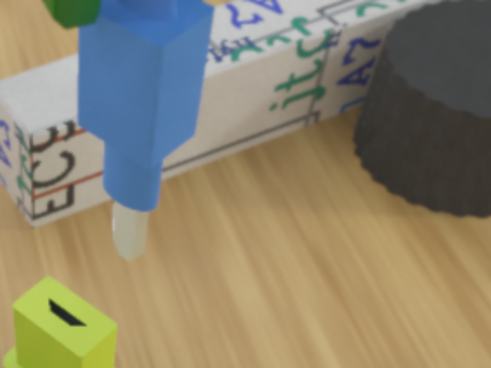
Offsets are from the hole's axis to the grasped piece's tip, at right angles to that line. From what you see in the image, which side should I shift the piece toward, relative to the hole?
The left
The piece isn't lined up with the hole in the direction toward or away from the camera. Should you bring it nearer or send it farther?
Nearer
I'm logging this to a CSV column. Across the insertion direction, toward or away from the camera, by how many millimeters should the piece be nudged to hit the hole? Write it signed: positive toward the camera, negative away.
7.7
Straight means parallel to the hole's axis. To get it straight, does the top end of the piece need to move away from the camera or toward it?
Away
